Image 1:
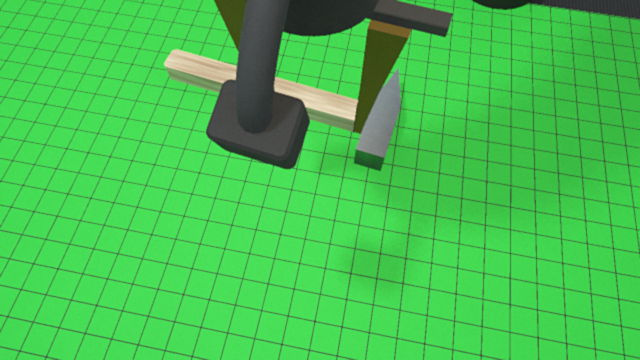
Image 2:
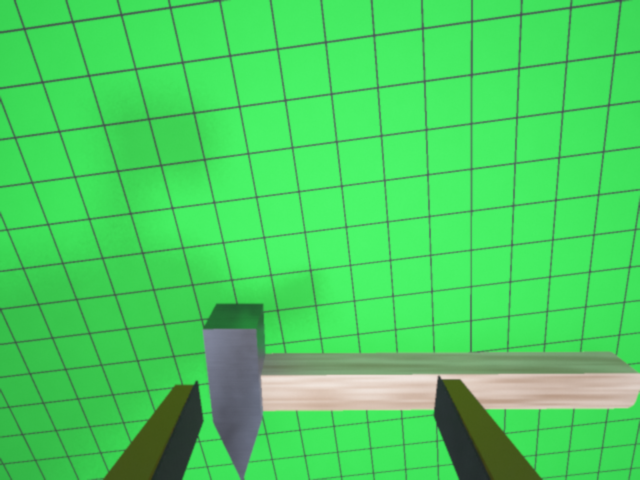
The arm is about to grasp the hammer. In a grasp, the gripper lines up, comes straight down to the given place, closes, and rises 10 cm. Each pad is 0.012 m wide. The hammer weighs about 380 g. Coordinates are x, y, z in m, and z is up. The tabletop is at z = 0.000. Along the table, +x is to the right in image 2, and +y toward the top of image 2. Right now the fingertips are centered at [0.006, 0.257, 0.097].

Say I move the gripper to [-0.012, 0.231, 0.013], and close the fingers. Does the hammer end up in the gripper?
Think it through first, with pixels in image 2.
Open fingertips: [220, 317] and [338, 315]
Their height above the table: 0.013 m
Way in: a finger hits the hammer at [212, 328].
Answer: No

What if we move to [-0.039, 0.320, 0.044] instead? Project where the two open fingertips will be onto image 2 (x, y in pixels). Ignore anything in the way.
[90, 124] and [266, 122]

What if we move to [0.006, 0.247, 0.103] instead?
[197, 453] and [437, 447]

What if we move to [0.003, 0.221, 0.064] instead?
[229, 415] and [387, 412]

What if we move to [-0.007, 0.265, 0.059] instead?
[191, 297] and [362, 294]
